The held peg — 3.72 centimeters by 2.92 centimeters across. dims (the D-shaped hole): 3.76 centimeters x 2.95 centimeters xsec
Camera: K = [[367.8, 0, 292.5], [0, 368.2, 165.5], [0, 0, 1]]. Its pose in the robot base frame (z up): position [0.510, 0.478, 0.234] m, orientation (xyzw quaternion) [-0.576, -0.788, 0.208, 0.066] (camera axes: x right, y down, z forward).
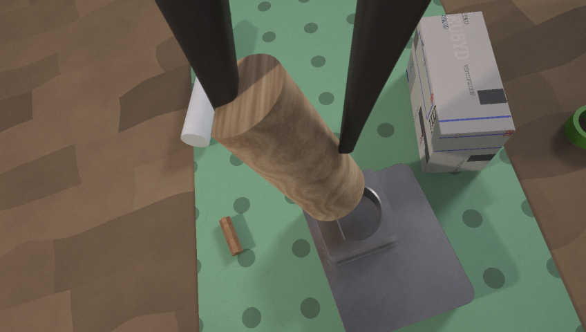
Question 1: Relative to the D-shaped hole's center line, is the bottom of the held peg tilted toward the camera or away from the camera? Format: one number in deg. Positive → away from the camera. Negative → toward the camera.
-6

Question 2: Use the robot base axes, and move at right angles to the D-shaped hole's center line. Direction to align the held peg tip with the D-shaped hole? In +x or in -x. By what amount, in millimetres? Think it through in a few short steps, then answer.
Move right ≈ 11.7 mm, along [-0.32, 0.95, 0.00]
Move away from the camera ≈ 0.8 mm, along [-0.95, -0.32, 0.00]
x: 11.7 × -0.32 + 0.8 × -0.95 = -4.5 mm
Final answer: -x, 4.5 mm

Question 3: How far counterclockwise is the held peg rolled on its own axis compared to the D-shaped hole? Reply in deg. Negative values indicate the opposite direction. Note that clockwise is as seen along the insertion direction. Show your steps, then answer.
Across its bottom, its midline runs from (307, 193) to (357, 183)
Matched to the D-shaped hole, that would run from (308, 200) to (355, 175)
So it's rolled about 18° clockwise
Final answer: -18

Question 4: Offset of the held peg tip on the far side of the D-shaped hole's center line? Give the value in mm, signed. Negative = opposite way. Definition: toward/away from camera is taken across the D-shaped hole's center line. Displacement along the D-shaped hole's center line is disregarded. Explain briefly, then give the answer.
Bottom at (331, 188), D-shaped hole at (352, 210)
Gap along the axis ≈ 45.3 mm
Pushed straight in, it lands at (334, 212)
Its miss has a component of 1.2 px toward the camera
Scale that way ≈ 1.49 px/mm
Offset = 1.2 / 1.49 = 0.8 mm
Final answer: -0.8

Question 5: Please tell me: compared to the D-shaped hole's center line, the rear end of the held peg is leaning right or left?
Left

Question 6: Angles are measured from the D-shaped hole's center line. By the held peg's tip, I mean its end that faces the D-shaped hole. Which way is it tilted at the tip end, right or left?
right

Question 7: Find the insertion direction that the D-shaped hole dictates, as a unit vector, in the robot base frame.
[0.00, 0.00, -1.00]

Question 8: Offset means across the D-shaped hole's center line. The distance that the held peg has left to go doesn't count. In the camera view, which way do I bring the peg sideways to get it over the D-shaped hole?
To the right

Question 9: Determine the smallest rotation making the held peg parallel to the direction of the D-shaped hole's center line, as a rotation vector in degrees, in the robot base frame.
[-21, -1, 0]

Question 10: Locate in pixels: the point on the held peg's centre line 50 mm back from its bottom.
(286, 142)

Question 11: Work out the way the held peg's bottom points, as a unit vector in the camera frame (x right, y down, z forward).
[0.47, 0.45, 0.76]

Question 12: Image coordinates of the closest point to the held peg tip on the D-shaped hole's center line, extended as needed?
(353, 186)
